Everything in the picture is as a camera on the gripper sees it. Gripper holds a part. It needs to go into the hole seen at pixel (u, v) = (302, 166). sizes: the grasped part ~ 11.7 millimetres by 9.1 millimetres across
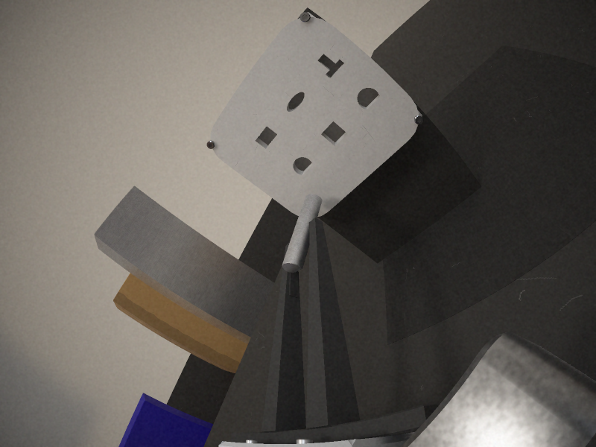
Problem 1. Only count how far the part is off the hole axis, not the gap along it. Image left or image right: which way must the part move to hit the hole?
Image left
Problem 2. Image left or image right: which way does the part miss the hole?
Image right
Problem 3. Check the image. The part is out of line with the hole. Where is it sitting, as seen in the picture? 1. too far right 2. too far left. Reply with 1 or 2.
1
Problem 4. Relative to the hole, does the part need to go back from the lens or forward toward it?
Forward toward the lens, 17.7 mm.
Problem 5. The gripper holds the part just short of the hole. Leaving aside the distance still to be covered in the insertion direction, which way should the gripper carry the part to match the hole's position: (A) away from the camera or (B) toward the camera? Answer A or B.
B
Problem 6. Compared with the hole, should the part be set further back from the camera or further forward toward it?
Further forward
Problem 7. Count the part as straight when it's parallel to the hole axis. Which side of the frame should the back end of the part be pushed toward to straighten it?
Right
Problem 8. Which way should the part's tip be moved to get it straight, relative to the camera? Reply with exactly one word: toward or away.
away
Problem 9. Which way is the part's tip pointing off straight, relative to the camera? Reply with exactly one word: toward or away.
toward
